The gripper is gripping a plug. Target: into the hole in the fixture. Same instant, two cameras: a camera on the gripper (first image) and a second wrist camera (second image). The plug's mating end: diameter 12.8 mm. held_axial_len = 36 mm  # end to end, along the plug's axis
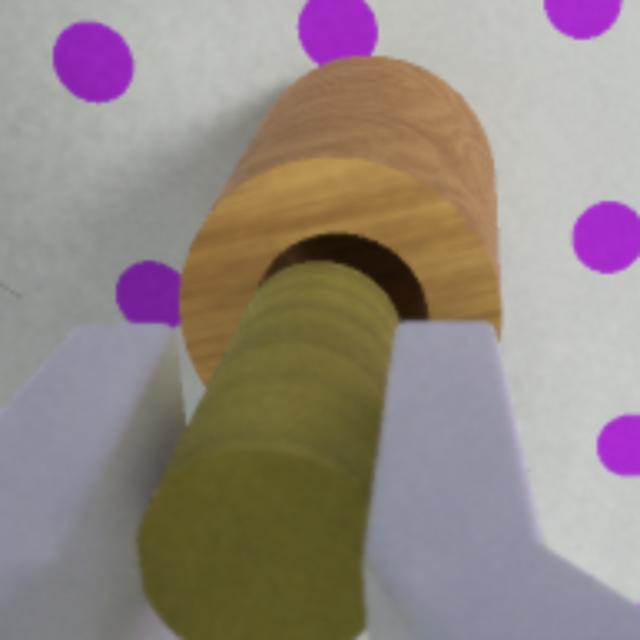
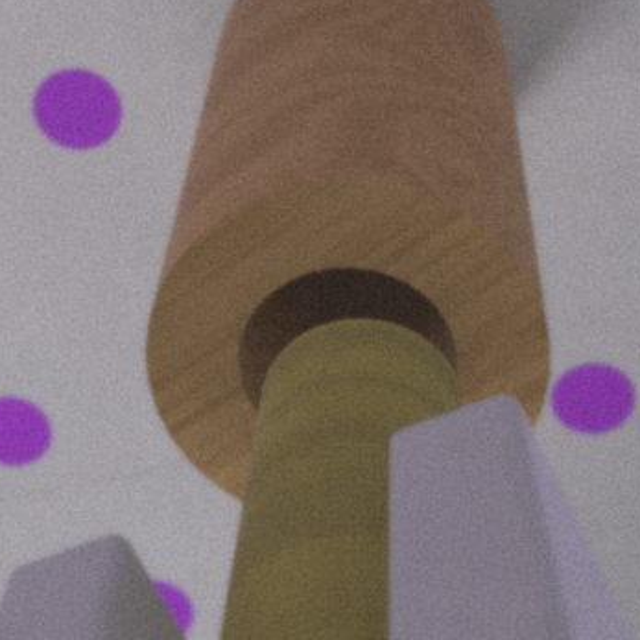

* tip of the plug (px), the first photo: [323, 337]
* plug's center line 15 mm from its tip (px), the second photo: [355, 585]
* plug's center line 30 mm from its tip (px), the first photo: [276, 514]
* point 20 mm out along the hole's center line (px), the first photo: [318, 416]
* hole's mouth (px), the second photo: [347, 363]
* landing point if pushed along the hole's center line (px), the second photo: [362, 358]
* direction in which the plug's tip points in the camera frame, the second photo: [0.02, -0.34, 0.94]
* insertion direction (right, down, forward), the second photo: [0.02, -0.34, 0.94]
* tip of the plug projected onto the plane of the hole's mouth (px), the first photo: [328, 317]
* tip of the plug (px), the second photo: [361, 405]
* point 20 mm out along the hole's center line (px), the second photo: [336, 594]
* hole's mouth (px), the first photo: [341, 317]
